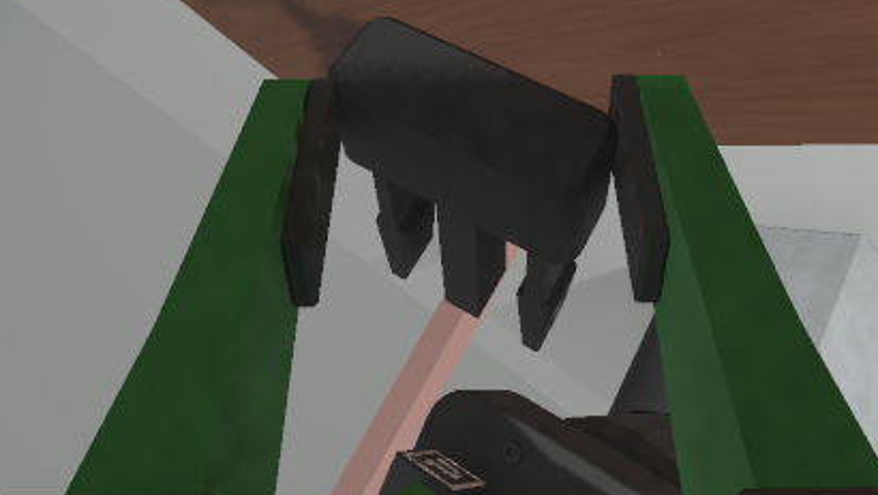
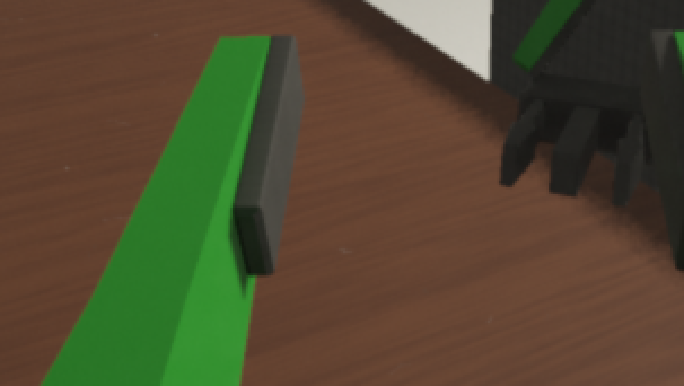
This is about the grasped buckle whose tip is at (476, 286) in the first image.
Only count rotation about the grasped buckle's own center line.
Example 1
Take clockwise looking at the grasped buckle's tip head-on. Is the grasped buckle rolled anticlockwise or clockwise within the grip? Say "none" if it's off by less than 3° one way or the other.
Anticlockwise

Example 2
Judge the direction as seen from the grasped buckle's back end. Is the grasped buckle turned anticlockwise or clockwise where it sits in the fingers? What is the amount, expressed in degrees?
30° clockwise

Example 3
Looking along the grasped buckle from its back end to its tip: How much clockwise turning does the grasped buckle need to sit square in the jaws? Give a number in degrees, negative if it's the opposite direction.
-30

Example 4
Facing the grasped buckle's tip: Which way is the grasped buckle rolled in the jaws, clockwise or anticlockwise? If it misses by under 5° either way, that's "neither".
Anticlockwise
